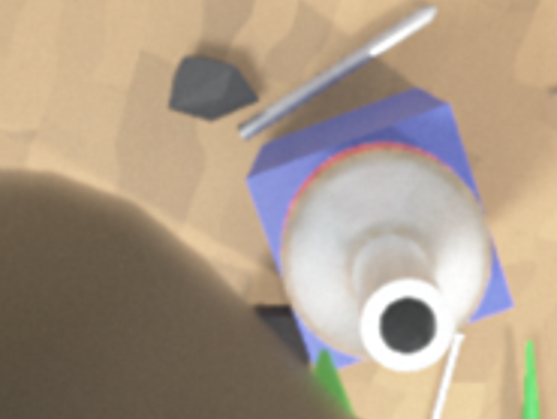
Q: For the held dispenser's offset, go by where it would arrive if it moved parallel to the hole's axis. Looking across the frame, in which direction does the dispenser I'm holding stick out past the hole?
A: To the left.
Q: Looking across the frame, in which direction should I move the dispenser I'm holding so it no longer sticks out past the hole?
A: To the right.
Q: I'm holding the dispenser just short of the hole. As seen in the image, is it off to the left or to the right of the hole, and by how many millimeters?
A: To the left, 14.9 mm
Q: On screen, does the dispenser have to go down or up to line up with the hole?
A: Down
